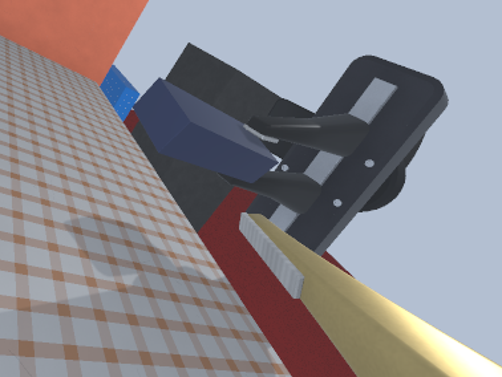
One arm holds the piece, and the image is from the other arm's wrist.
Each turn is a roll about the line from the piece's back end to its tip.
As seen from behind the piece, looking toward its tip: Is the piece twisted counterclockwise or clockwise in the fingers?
counterclockwise
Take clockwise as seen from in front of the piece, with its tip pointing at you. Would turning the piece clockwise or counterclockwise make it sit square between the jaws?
counterclockwise
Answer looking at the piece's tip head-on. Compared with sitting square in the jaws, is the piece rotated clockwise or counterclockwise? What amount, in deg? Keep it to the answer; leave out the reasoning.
clockwise, 15 deg
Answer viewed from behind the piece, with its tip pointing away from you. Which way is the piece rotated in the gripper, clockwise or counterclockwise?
counterclockwise
